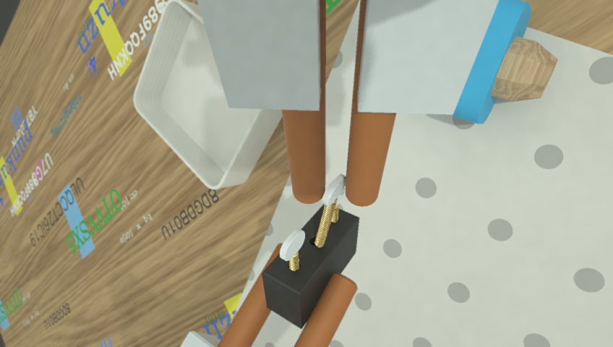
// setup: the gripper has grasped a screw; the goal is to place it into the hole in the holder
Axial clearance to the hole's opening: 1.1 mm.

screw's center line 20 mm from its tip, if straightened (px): (319, 209)
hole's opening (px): (315, 240)
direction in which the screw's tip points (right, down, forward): [-0.14, 0.70, 0.70]
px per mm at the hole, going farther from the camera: 1.8
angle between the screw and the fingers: 15 degrees
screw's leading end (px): (319, 243)
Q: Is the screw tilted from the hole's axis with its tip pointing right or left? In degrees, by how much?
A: 9 degrees left
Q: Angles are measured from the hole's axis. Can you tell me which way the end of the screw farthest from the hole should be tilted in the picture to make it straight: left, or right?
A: Left
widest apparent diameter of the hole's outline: 11 px
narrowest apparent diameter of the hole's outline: 8 px
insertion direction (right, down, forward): [0.02, 0.76, 0.64]
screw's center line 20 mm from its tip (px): (328, 213)
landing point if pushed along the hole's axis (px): (319, 245)
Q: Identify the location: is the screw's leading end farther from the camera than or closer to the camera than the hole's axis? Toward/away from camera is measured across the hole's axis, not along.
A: closer
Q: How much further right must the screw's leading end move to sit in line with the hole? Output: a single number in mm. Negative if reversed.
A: -1.7
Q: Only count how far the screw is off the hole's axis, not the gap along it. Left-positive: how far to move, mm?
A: 1.7 mm
